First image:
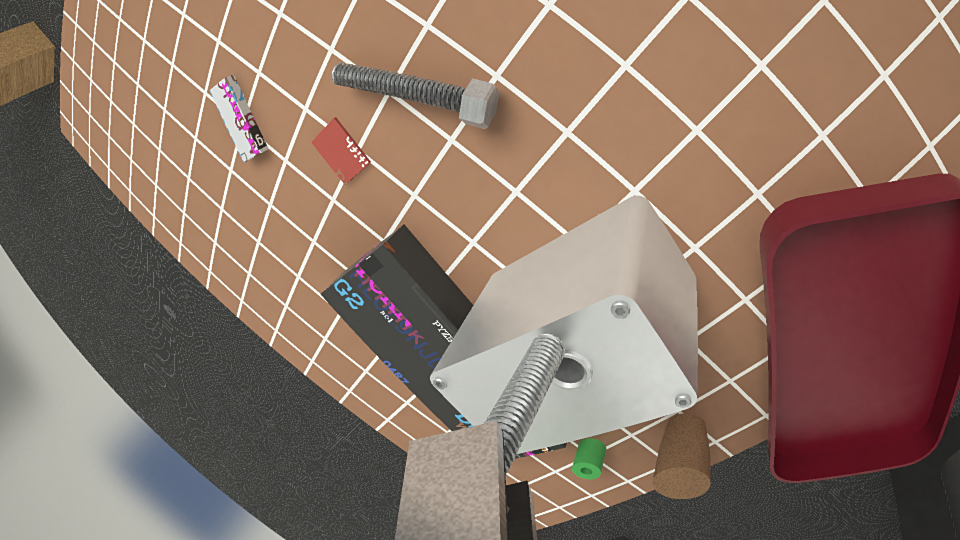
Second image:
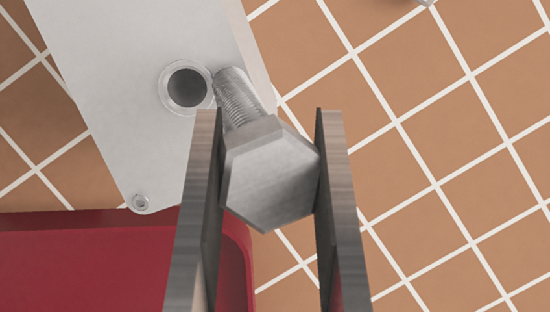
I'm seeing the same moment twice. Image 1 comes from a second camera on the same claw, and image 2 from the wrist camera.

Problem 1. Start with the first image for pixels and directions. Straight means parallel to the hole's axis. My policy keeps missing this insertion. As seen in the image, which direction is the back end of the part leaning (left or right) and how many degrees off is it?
Left, 4 degrees
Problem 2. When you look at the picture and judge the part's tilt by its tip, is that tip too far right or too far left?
The tip is too far right.
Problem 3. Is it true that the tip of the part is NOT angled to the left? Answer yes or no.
yes
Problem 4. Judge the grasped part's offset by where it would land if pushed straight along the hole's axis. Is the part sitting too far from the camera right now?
No
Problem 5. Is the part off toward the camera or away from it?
toward
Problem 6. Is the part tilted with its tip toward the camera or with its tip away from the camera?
It's tilted 9° with its tip away from the camera.
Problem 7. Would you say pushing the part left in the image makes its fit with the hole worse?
Yes
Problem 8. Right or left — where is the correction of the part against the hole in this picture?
Right
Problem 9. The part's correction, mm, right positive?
8.8 mm
